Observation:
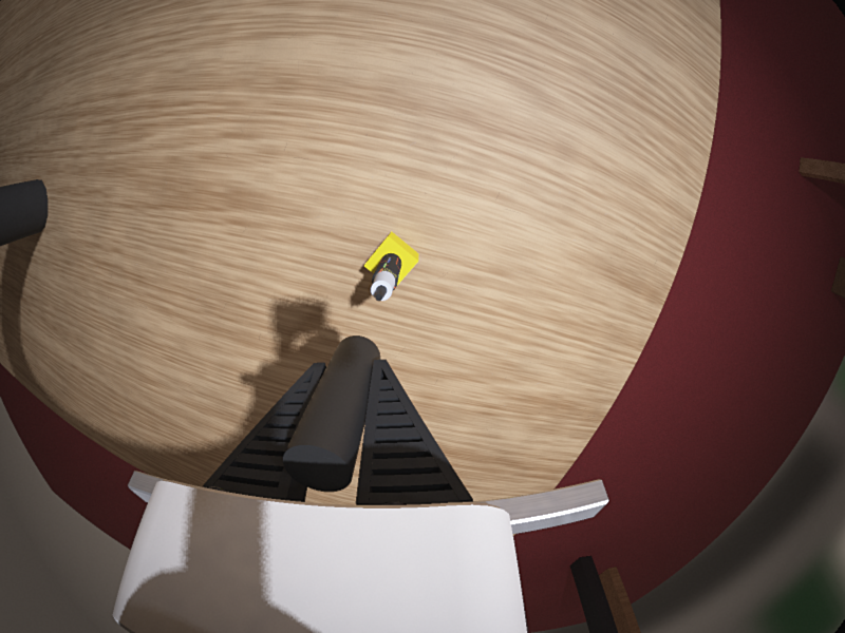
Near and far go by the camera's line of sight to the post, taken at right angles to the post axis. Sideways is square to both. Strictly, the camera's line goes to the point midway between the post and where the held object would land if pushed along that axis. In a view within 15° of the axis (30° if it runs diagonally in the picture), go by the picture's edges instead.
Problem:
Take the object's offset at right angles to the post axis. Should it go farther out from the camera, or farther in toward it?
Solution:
Farther in toward the camera, 6.9 mm.
